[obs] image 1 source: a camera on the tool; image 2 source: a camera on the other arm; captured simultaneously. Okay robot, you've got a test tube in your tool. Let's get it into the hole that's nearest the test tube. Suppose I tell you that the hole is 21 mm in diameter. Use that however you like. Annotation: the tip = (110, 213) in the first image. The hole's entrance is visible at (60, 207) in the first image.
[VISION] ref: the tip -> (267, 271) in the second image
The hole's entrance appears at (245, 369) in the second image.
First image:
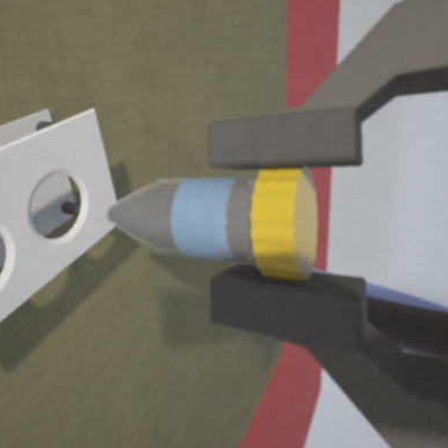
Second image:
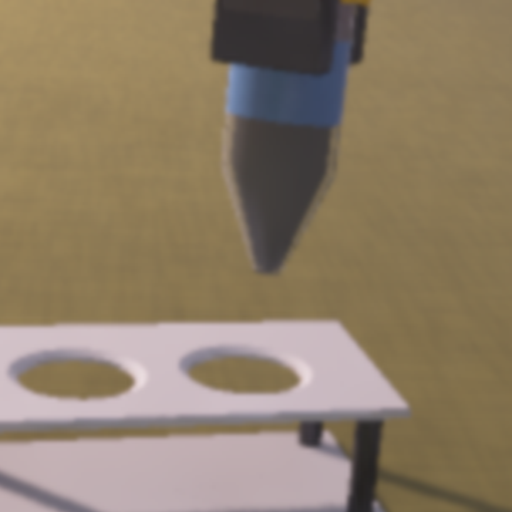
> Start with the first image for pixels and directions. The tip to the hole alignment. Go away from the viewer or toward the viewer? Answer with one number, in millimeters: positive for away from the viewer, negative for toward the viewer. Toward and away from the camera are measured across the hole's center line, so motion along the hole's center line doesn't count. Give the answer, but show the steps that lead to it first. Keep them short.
The first image: tip at (110, 213), hole at (60, 207)
The second image: tip at (267, 271), hole at (245, 369)
Let g be the gap along the axis, d the offset away from the first image's camera, and s the offset downward in the first image
s ≈ -1.0 mm
In the first image it looks 14.3 mm out along the axis: 0.67 g + 0.74 d = 14.3
In the second image it looks 17.3 mm out along the axis: 0.93 g - 0.14 d - 0.33 s = 17.3
Solving: g = 18.6 mm, d = 2.5 mm
So: -2.5
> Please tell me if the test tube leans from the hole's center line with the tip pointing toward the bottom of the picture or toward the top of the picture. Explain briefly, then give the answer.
Tip at (110, 213)
50 mm back along its center line: (284, 221)
If it were straight, that would be at (282, 247)
The difference has a component of 26.2 px toward the top of the picture
At about 4.58 px/mm, that's 26.2 / 4.58 = 5.7 mm
Its back end leans asin(5.7 / 50) = 7° that way, so its tip points toward the bottom of the picture
So: Down
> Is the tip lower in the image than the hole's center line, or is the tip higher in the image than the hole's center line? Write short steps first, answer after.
Tip at (110, 213), hole at (60, 207)
Gap along the axis ≈ 18.6 mm
Pushed straight in, it lands at (67, 205)
Its miss has a component of 3.2 px toward the top of the picture
Scale that way ≈ 3.16 px/mm
Offset = 3.2 / 3.16 = 1.0 mm
So: Higher
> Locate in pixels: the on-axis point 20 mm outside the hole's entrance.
(108, 216)
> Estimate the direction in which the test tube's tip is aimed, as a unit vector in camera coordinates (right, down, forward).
[-0.84, 0.03, 0.54]
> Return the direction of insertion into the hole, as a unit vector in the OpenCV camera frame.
[-0.83, -0.09, 0.55]
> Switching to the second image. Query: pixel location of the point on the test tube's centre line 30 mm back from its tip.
(286, 97)
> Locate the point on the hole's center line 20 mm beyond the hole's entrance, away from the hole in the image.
(252, 262)
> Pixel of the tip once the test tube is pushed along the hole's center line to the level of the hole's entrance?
(260, 370)
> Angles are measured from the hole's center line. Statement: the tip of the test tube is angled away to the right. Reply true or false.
false
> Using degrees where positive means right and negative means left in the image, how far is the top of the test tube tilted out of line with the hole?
2°
